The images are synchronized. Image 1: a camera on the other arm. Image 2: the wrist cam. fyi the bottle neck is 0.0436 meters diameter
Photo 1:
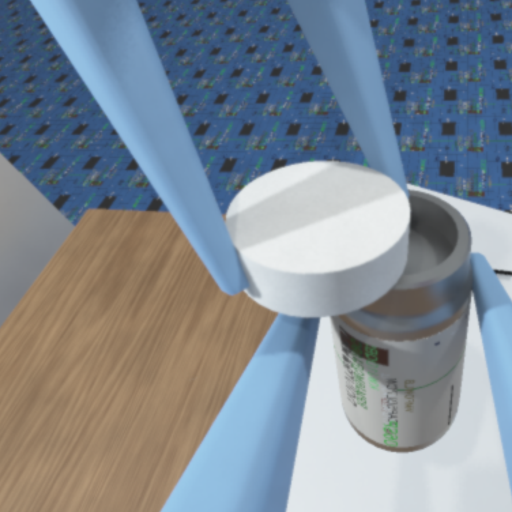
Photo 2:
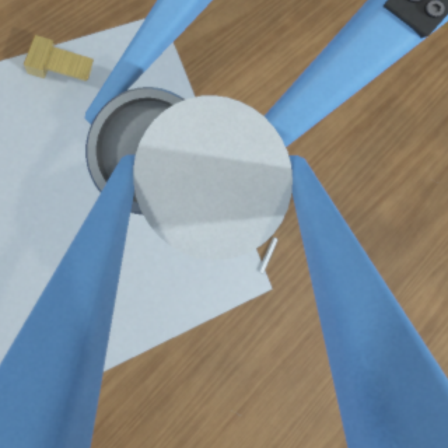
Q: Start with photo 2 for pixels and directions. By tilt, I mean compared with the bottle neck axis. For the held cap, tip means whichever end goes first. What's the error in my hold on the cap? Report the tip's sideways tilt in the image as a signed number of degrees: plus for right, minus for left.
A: 3°
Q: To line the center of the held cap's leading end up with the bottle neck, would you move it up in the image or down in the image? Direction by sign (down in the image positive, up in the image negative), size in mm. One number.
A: -7.8
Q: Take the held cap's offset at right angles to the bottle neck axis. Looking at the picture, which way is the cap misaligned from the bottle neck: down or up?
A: Down
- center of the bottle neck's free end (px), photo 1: (397, 230)
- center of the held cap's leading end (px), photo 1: (322, 248)
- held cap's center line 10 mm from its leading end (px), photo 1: (320, 220)
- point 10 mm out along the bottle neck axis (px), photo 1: (397, 203)
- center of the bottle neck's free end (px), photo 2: (146, 149)
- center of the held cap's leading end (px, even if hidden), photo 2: (211, 172)
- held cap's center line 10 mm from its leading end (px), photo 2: (211, 173)
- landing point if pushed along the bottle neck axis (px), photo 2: (211, 172)
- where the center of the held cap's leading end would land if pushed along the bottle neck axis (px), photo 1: (322, 252)
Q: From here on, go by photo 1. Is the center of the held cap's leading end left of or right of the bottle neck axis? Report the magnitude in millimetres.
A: 22.3 mm left
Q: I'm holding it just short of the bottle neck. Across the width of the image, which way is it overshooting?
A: To the left.
